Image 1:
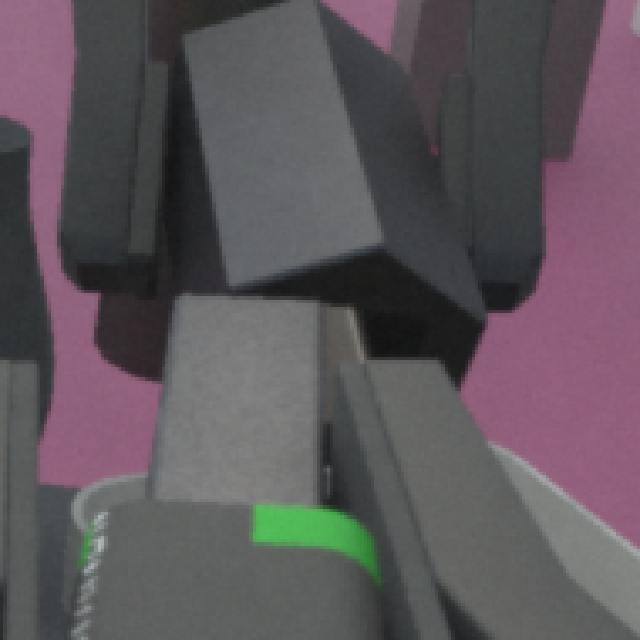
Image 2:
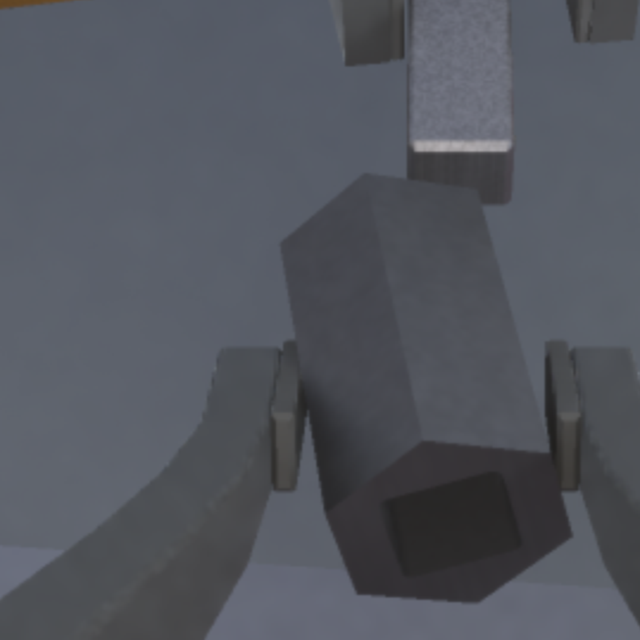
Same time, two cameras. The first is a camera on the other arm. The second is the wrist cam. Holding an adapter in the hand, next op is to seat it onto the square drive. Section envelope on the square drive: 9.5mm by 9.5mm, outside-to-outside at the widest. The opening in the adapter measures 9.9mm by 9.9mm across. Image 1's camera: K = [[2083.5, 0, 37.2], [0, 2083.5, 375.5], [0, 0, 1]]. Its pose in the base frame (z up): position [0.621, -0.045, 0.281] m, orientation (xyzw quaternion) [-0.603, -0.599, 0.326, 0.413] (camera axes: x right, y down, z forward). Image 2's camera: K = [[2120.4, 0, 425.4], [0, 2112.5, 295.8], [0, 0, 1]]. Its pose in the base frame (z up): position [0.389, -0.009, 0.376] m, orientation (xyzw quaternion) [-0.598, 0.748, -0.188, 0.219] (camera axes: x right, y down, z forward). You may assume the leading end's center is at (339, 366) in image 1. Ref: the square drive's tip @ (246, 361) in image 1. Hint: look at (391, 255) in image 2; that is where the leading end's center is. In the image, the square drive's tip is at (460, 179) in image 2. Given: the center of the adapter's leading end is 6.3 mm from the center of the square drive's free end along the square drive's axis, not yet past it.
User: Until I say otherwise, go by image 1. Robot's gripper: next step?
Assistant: Swing the adapter's back end 9° to the right and 15° away from the viewer, pivoting on its leading end. Turn it 11° clockwise, as seen from its back end. Shift the adapter 6.1 mm to the left and 3.2 mm toward the viewer. Then slide it straight on.

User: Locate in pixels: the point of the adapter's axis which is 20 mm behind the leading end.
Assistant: (298, 196)

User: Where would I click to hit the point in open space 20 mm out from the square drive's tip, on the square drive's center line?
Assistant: (254, 244)

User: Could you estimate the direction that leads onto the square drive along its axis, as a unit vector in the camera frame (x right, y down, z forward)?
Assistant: [-0.12, 0.43, -0.89]

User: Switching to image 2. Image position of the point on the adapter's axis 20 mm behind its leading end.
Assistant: (426, 414)

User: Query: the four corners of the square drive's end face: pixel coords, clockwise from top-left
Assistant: (414, 151), (507, 151), (504, 205), (415, 205)

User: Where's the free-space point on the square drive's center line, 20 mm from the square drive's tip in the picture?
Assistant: (462, 370)

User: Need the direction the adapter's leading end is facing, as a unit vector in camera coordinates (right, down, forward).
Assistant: [-0.16, -0.67, 0.72]

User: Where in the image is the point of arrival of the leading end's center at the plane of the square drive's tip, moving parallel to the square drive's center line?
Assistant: (391, 198)

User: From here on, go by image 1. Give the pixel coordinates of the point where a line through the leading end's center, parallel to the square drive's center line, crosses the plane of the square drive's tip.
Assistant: (340, 408)

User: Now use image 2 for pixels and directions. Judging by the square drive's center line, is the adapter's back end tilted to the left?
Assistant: no
